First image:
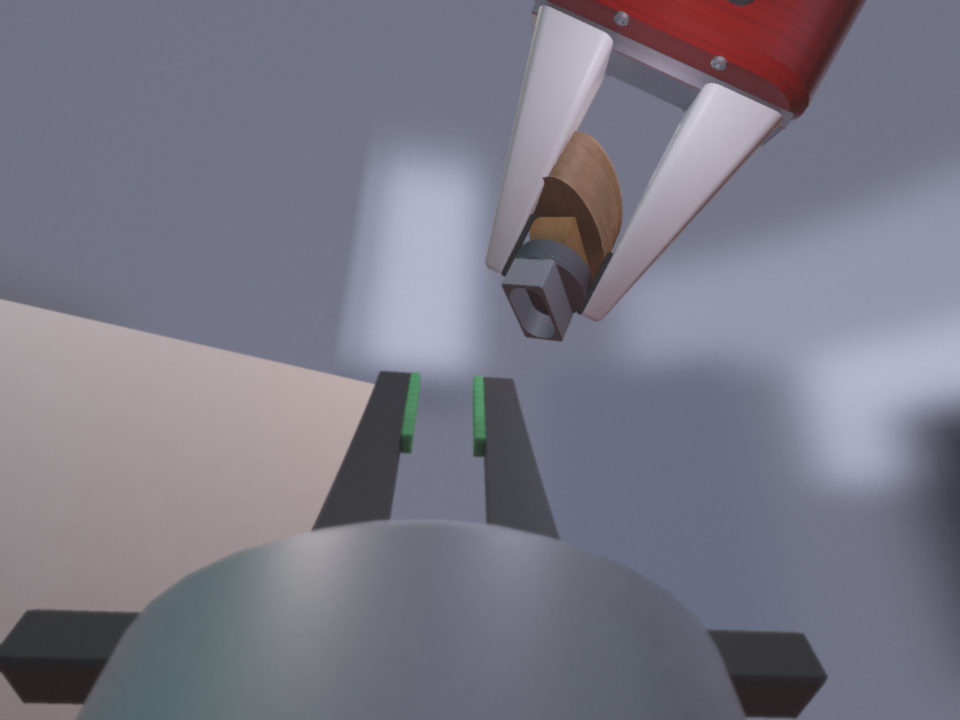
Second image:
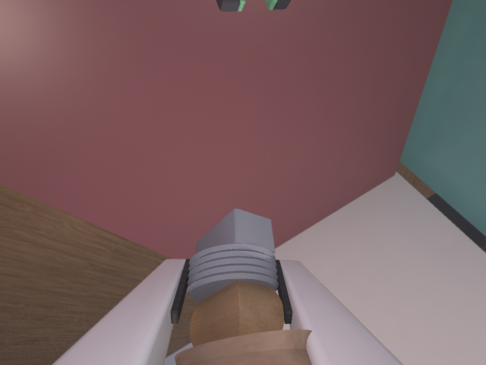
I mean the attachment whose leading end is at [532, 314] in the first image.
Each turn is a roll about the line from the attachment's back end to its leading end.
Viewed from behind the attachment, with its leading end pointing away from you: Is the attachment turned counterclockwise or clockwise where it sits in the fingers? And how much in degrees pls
Clockwise, 31.8°
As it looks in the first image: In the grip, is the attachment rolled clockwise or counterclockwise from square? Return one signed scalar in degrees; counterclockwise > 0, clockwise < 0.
31.8
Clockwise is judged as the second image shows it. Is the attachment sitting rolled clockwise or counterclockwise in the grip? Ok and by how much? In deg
Clockwise, 31.8°
